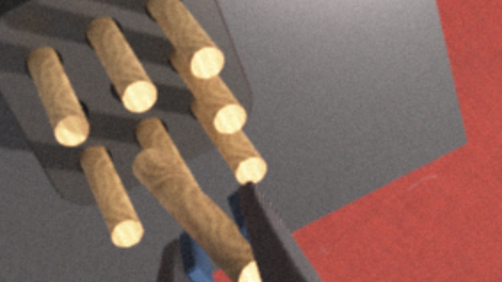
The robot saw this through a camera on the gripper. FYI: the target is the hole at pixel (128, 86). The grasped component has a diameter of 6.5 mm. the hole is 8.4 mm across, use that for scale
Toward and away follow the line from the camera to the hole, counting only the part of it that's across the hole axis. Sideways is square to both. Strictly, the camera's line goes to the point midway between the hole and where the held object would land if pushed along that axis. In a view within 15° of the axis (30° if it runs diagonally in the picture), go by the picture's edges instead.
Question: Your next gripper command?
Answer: Tilt the grasped component's tail end 9° left and 2° farther from the camera, pivoting on its leading end. Move the grasped component 0.4 cm right and 0.9 cm farther from the camera. Then push it straight in.
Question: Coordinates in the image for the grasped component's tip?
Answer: (149, 164)
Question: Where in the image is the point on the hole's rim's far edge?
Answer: (135, 99)
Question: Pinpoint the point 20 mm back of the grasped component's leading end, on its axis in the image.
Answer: (198, 215)
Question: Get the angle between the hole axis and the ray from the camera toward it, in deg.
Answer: 32
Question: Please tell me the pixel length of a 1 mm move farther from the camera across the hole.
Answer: 3.8
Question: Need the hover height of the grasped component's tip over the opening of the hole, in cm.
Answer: 4.1
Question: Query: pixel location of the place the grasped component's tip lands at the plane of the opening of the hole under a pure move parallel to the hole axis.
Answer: (96, 65)
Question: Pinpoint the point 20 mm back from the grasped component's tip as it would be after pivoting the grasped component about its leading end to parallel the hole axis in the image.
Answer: (183, 228)
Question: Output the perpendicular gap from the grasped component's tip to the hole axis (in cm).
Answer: 0.9
